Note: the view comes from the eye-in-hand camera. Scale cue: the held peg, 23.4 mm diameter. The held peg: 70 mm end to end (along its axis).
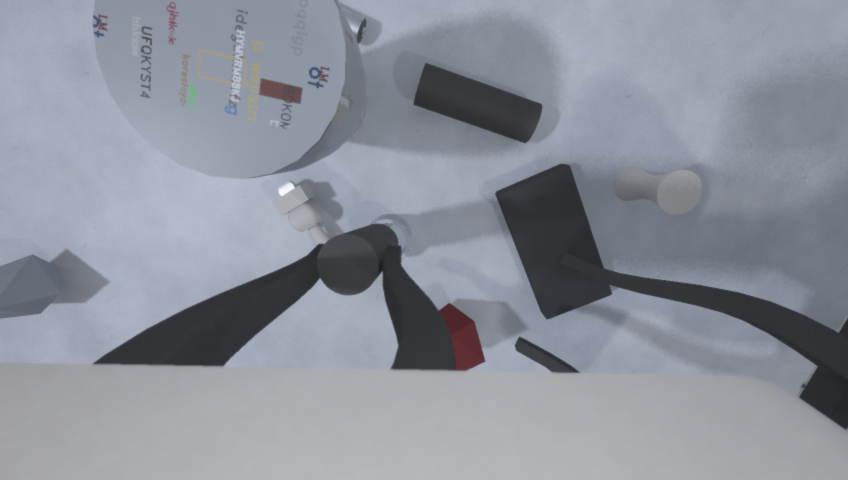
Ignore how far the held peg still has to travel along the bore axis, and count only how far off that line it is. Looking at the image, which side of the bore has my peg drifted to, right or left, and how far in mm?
Left, 3.0 mm

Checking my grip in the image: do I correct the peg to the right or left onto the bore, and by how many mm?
Right, 3.0 mm

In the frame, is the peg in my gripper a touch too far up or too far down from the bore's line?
up

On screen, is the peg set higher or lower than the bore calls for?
higher

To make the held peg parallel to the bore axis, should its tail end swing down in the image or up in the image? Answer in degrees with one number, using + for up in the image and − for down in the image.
-8

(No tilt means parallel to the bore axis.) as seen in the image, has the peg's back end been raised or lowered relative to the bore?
it's been raised.

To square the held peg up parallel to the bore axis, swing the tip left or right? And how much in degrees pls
Left, 2 degrees

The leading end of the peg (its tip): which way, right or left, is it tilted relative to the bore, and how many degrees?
Right, 2°
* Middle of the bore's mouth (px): (386, 242)
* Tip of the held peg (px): (377, 244)
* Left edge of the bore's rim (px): (367, 242)
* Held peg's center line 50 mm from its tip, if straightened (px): (363, 272)
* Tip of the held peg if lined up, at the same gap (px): (383, 251)
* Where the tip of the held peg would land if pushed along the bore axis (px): (381, 235)
